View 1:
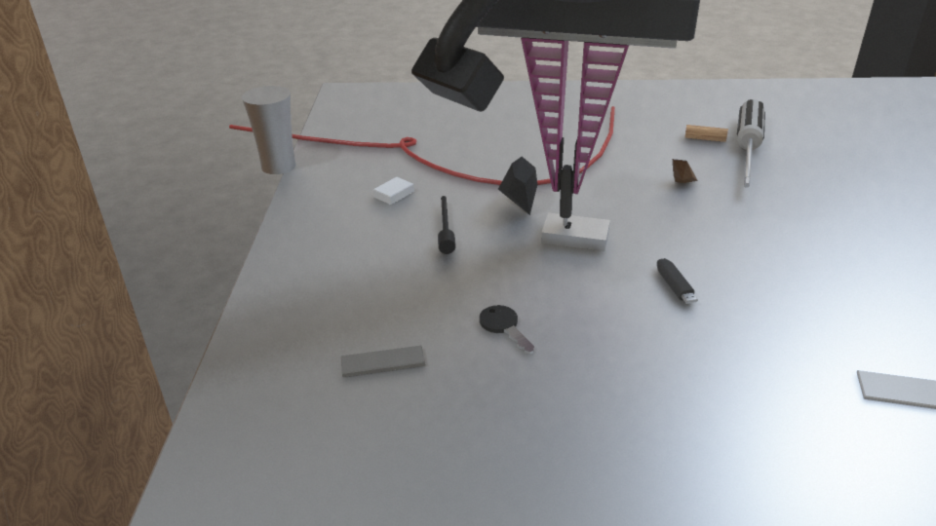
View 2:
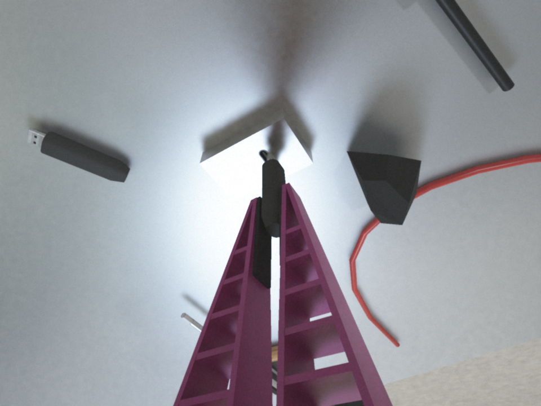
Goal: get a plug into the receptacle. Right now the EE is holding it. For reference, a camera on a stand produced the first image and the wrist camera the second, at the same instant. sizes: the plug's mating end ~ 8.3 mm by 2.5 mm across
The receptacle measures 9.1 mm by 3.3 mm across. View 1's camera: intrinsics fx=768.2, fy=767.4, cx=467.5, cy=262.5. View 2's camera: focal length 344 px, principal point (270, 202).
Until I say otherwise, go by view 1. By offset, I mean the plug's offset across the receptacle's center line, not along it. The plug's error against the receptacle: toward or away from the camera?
Away

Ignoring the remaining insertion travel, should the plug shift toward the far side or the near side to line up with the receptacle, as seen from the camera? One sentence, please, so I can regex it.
It should shift toward the near side.

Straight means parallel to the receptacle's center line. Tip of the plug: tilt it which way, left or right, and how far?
1.9° to the left

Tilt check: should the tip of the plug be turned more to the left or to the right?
left

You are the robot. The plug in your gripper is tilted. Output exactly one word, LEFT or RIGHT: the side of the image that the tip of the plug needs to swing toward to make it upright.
LEFT

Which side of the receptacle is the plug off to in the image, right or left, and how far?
Left, 2 mm
